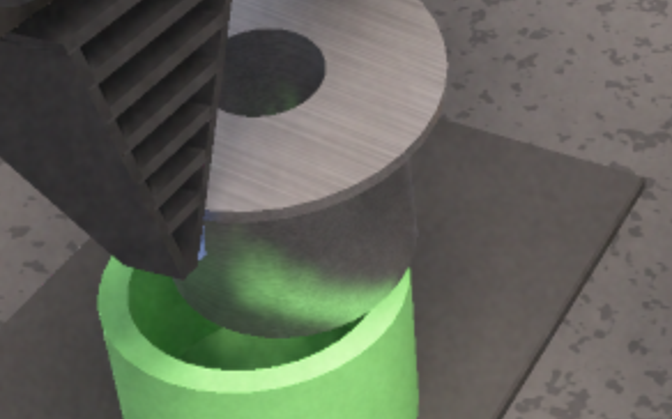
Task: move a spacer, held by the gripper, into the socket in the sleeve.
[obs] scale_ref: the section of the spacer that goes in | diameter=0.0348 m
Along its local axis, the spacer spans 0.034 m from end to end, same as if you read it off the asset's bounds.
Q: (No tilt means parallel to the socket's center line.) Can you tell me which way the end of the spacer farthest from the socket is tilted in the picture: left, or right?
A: Left
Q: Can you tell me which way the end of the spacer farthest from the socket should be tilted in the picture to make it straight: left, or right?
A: Right
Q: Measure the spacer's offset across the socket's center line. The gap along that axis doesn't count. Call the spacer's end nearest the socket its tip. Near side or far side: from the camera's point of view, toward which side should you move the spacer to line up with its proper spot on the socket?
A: Near side
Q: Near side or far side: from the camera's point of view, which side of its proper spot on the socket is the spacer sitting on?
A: Far side
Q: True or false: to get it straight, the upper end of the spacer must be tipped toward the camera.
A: False
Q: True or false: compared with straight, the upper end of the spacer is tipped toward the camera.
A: True
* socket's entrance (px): (256, 279)
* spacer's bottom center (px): (294, 239)
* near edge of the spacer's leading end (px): (309, 335)
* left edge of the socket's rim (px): (127, 298)
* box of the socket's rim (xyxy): [127, 197, 381, 370]
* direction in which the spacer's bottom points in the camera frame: [-0.06, 0.68, 0.73]
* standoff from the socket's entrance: 3 mm
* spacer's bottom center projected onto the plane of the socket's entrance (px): (295, 252)
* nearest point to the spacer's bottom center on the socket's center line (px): (254, 265)
